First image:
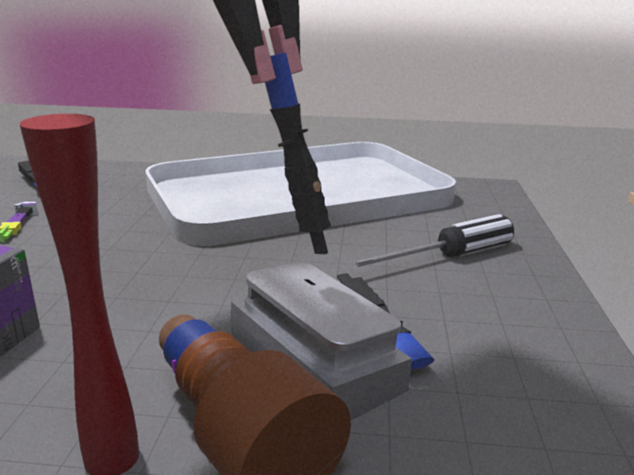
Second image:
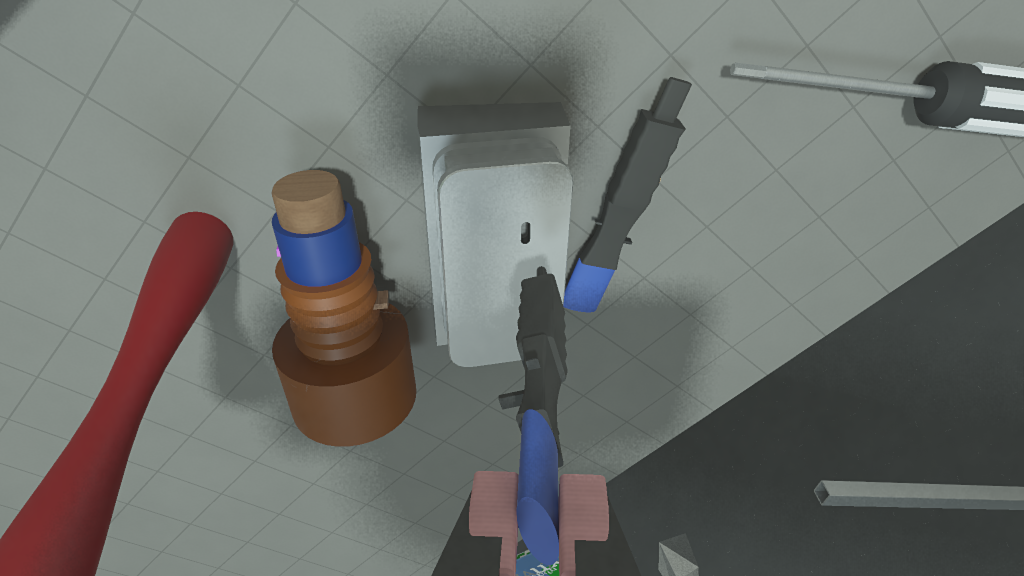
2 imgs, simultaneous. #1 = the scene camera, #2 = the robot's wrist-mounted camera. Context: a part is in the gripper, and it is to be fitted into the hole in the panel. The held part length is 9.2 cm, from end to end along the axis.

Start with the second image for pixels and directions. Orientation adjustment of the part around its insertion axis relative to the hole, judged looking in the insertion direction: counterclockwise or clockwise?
clockwise
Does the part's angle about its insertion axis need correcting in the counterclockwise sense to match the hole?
No.
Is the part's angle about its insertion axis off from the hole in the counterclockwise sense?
Yes.
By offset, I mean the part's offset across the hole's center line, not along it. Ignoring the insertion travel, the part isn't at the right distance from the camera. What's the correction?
Bring it closer to the camera.
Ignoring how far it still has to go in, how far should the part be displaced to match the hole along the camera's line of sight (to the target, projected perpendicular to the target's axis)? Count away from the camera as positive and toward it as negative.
-4.7 mm
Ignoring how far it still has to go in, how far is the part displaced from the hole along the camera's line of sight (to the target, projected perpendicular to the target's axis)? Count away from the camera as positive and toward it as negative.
+4.7 mm
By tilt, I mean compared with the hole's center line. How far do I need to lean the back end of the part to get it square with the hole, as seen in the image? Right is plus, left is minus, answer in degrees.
10°
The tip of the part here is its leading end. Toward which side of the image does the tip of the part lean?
Right
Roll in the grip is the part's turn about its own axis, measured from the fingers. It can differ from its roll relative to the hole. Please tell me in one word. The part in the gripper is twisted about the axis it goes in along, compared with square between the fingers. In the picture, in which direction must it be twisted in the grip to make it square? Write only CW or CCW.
CW
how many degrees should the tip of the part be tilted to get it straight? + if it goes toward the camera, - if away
+16°
